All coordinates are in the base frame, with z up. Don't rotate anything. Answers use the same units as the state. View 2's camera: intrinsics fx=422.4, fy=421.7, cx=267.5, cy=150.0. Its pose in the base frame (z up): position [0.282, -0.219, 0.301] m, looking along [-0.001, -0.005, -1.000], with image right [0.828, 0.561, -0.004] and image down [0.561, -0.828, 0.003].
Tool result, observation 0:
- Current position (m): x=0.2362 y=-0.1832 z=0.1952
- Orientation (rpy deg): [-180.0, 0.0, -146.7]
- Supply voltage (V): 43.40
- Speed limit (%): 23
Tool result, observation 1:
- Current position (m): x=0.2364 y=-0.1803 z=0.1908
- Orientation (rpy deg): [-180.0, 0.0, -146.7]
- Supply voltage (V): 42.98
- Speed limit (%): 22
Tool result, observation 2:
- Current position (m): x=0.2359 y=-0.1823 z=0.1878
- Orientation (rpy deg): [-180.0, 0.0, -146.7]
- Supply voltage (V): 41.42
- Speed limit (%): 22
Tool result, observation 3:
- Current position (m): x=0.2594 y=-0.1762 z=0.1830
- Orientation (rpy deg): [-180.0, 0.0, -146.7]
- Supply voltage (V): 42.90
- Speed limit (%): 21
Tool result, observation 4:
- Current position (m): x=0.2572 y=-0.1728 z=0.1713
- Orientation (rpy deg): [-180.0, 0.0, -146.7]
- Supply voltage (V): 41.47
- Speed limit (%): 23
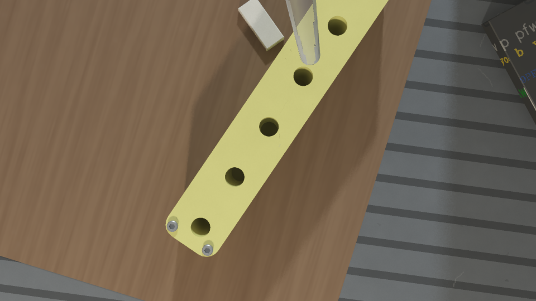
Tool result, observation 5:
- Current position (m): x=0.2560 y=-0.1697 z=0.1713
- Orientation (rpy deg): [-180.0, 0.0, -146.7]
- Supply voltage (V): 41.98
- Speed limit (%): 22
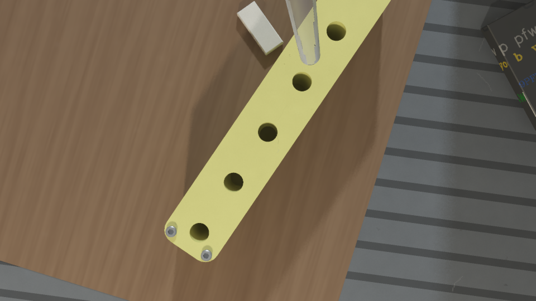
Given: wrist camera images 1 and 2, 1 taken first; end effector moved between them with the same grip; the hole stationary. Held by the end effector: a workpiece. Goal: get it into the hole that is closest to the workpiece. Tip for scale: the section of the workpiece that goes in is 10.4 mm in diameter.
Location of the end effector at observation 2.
x=0.2359 y=-0.1823 z=0.1878

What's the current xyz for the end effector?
x=0.2560 y=-0.1697 z=0.1713
